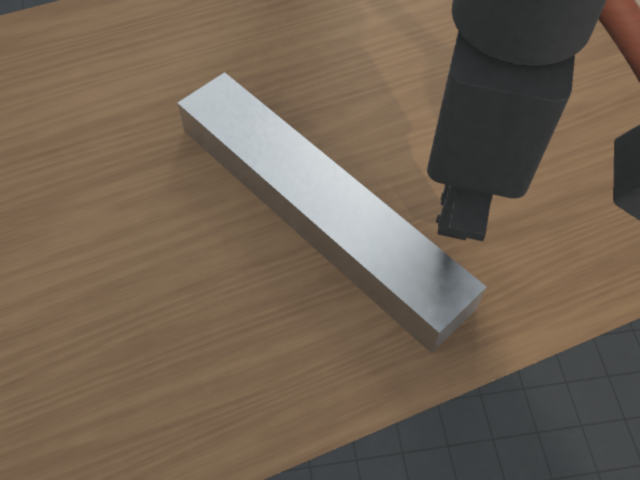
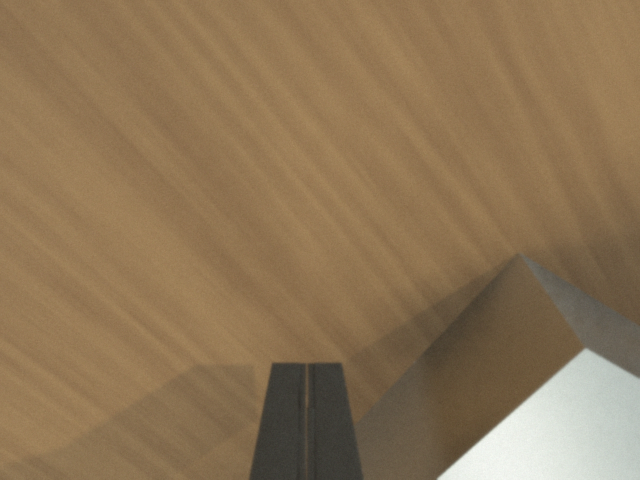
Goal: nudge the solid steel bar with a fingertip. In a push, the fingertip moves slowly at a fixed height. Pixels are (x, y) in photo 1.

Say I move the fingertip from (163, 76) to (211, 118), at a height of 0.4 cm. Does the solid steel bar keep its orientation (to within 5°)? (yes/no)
yes
